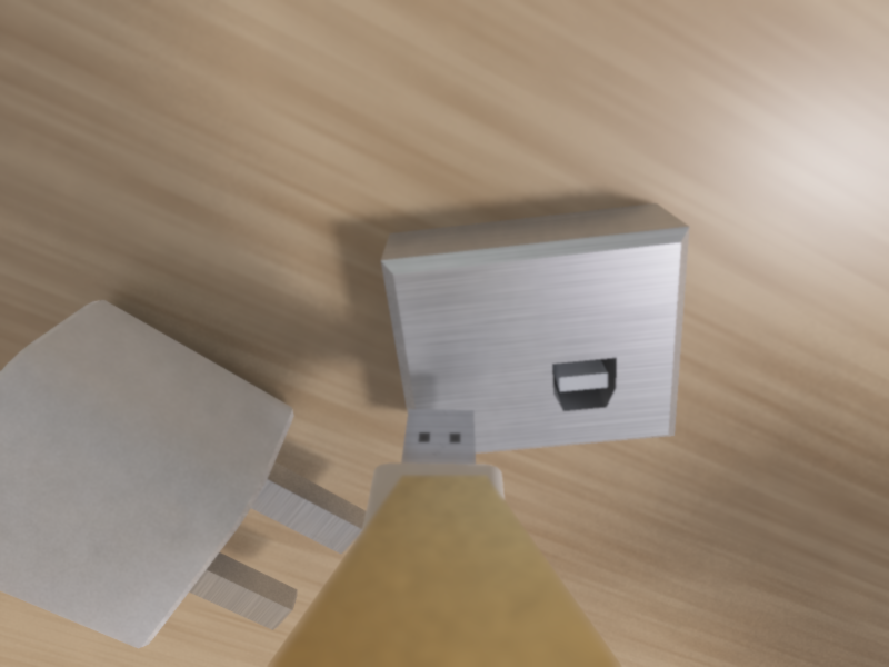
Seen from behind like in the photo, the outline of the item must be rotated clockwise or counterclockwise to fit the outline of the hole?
counterclockwise
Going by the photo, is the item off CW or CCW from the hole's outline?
It's off 6.7° CW.
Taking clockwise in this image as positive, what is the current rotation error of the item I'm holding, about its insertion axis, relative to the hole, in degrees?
+6.7°
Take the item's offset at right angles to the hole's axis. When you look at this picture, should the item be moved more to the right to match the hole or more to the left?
right
